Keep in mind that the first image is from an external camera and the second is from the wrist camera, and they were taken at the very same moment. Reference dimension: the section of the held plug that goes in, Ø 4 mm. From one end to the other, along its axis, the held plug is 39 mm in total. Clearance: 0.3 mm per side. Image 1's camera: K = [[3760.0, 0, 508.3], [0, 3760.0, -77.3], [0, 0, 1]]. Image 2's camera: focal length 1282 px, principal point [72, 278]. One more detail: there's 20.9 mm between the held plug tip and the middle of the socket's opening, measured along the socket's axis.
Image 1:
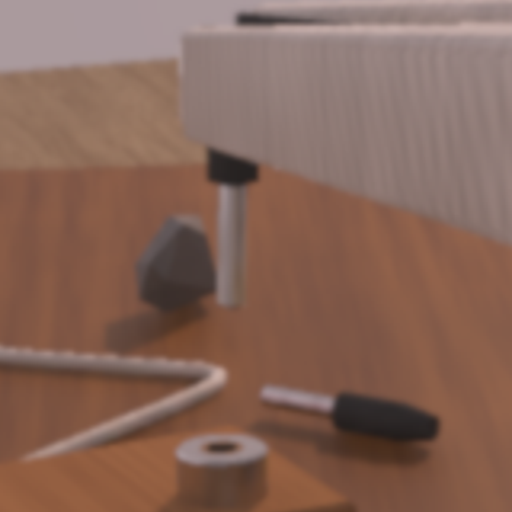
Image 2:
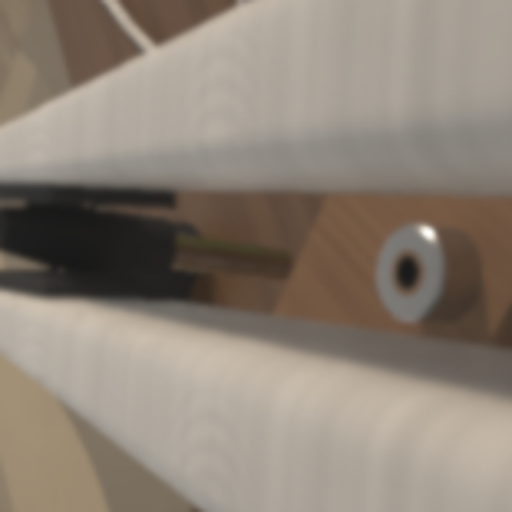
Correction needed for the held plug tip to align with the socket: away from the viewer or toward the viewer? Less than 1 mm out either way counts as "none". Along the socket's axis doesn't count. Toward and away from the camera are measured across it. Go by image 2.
Away
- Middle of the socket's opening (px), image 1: [221, 447]
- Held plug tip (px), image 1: [231, 306]
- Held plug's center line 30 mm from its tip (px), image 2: [68, 237]
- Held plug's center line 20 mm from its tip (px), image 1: [233, 165]
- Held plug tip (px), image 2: [287, 266]
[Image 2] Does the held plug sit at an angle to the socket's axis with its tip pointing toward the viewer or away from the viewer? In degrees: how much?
Toward, 1°
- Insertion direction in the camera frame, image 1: [0.00, 0.98, 0.18]
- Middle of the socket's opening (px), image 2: [407, 272]
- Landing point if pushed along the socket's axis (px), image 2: [418, 273]
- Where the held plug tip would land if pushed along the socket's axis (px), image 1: [234, 449]
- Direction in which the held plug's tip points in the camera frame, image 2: [0.89, 0.10, 0.44]
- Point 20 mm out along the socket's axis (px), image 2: [282, 266]
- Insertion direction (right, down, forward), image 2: [0.89, 0.04, 0.45]
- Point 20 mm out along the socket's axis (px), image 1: [219, 310]
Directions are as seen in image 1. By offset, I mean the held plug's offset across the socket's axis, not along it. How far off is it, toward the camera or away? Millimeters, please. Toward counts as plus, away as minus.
+1 mm
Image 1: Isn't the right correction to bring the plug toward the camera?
No
